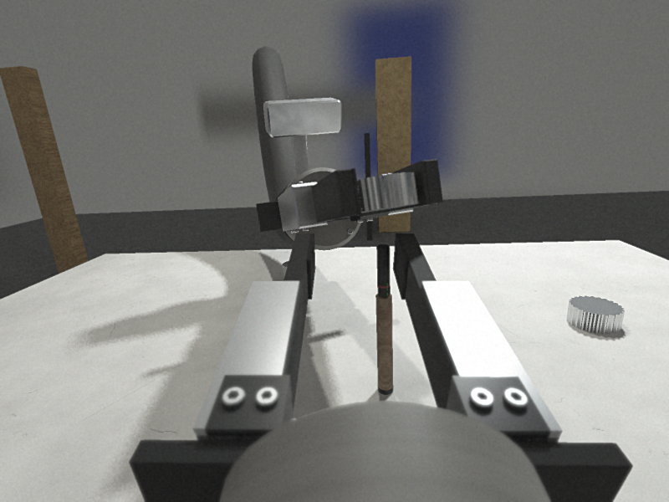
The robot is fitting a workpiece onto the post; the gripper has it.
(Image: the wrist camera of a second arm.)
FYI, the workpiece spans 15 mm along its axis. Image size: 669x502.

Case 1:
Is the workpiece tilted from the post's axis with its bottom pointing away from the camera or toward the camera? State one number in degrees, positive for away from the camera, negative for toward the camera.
-12

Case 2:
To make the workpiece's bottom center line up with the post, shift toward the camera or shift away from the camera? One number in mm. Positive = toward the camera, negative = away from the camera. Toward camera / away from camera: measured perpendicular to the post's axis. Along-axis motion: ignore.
-1.8

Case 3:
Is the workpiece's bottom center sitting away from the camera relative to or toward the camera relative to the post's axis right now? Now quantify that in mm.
1.8 mm toward

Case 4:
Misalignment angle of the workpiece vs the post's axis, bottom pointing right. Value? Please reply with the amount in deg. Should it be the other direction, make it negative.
7

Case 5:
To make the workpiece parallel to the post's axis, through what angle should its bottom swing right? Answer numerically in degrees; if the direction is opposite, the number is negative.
-7
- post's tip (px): (383, 245)
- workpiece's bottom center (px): (384, 208)
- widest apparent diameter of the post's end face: 10 px
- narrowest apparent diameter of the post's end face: 3 px
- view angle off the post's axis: 74°
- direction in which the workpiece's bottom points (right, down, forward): [0.15, 0.99, 0.08]
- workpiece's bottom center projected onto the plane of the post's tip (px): (384, 246)
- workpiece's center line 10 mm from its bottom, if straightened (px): (383, 188)
